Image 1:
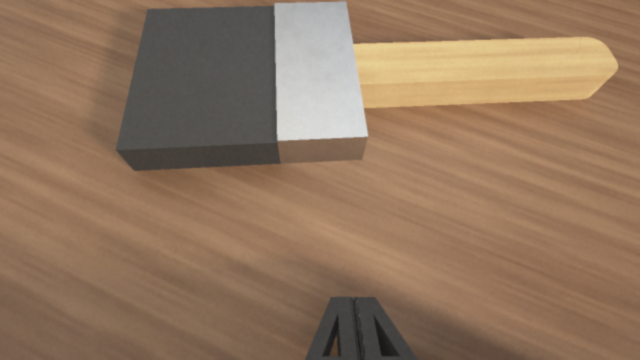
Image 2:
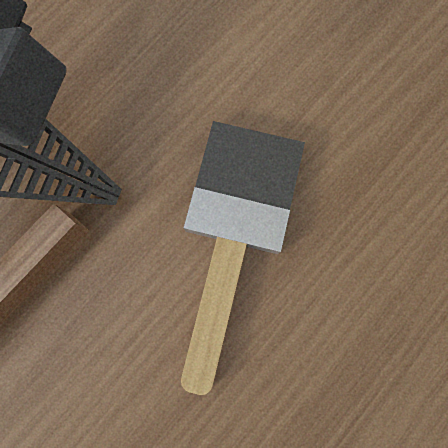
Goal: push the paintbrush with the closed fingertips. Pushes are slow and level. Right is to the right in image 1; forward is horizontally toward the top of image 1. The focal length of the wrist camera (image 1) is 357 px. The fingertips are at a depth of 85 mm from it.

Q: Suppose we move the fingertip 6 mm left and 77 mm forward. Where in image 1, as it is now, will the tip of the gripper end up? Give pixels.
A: (326, 67)

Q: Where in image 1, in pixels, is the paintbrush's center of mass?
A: (327, 77)

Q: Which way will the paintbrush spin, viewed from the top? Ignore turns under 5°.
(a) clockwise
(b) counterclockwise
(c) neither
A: c
